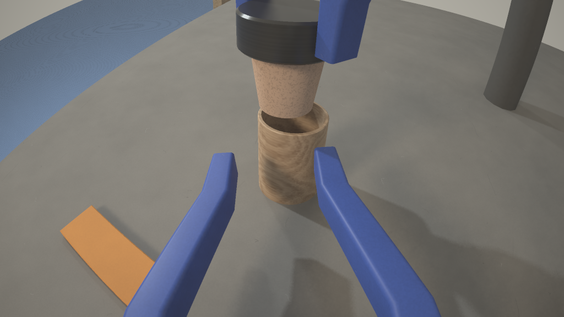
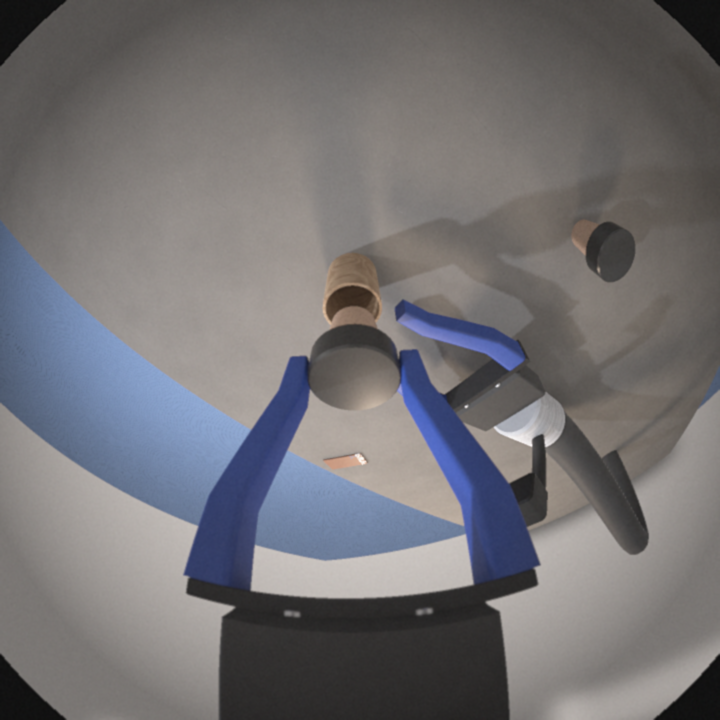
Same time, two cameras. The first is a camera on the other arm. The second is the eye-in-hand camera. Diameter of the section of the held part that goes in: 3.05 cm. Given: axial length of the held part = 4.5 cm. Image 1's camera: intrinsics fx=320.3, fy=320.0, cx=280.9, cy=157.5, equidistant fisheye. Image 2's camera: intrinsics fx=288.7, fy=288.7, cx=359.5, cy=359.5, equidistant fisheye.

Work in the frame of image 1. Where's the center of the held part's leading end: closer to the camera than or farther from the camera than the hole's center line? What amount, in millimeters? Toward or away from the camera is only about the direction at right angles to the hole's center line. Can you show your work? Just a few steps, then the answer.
Image 1: leading end at (285, 103), hole at (293, 114)
Image 2: leading end at (353, 324), hole at (352, 309)
Let g be the gap along the axis, d the offset away from image 1's camera, and s the offset to the right in image 1
s ≈ -4.0 mm
In image 1 it looks 4.6 mm out along the axis: 0.84 g + 0.54 d + 0.01 s = 4.6
In image 2 it looks 8.9 mm out along the axis: 0.53 g - 0.52 d - 0.67 s = 8.9
Solving: g = 8.0 mm, d = -3.8 mm
Final answer: 3.8 mm closer

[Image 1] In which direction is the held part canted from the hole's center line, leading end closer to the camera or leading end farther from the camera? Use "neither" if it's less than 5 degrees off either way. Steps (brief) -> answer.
Leading end at (285, 103)
30 mm back along its center line: (288, 41)
If it were straight, that would be at (288, 41)
The difference has a component of 0.0 px farther from the camera
At about 0.81 px/mm, that's 0.0 / 0.81 = 0.0 mm
Its rear end leans asin(0.0 / 30) = 0° that way
Final answer: neither

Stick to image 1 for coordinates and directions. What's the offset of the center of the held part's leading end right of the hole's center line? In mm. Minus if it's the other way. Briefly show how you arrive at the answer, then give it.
Leading end at (285, 103), hole at (293, 114)
Gap along the axis ≈ 8.0 mm
Pushed straight in, it lands at (285, 118)
Its miss has a component of 8.3 px left
Scale that way ≈ 2.1 px/mm
Offset = 8.3 / 2.1 = 4.0 mm
Final answer: -4.0
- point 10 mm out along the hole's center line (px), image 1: (294, 96)
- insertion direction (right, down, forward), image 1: [-0.03, 0.76, 0.65]
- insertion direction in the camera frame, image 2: [-0.03, -0.67, 0.74]
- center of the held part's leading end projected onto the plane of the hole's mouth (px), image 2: (353, 317)
